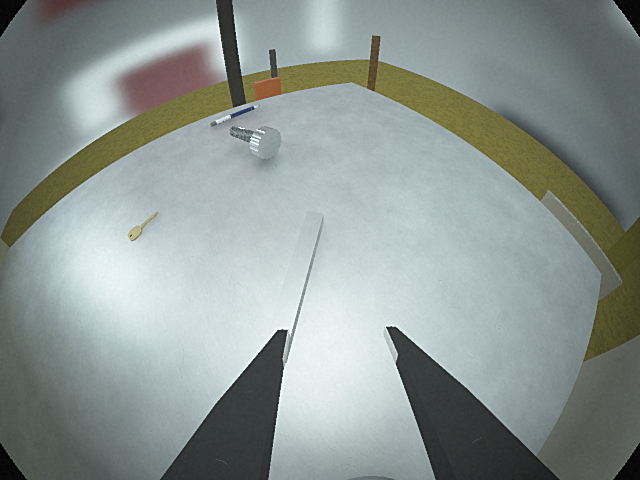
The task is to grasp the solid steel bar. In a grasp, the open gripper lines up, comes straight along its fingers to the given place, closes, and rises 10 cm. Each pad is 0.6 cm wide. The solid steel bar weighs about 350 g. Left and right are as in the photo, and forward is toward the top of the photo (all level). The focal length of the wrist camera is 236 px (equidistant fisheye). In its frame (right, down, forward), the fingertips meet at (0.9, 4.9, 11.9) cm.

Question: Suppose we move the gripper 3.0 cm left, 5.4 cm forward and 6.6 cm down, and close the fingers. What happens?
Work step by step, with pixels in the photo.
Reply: Open fingertips: (267, 290) and (324, 290)
Their height above the table: 0.7 cm
Way in: clear.
The fingers overlap it by 2.0 cm from their tips.
Width at the pads: 2.1 cm
Once gripped, the pads press on it head-on.
Weight: about 350 g
Center of mass: (297, 278)
The pads can hold that.
Answer: It's held firmly, and lifts cleanly.

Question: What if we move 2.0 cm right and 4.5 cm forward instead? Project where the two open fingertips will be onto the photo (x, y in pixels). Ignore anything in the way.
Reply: (326, 261) and (405, 260)

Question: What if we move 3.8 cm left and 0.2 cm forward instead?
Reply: (224, 324) and (313, 328)

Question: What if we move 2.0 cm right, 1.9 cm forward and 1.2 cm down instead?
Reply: (326, 308) and (405, 304)

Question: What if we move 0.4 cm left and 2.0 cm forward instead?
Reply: (284, 299) and (373, 298)
